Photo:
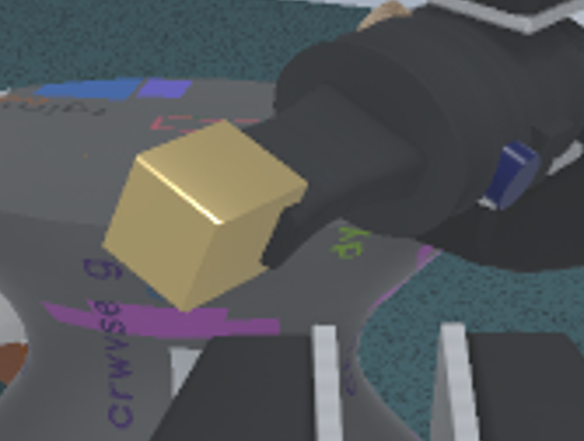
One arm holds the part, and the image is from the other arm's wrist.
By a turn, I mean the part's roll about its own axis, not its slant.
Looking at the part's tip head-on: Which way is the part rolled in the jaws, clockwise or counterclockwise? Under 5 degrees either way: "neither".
Clockwise
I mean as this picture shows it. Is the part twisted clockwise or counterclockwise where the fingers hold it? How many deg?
Clockwise, 17 degrees
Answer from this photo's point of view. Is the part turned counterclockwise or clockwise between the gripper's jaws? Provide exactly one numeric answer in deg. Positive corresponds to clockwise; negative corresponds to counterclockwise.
17
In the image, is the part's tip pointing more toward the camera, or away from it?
Toward
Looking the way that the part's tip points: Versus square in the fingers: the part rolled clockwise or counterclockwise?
Counterclockwise
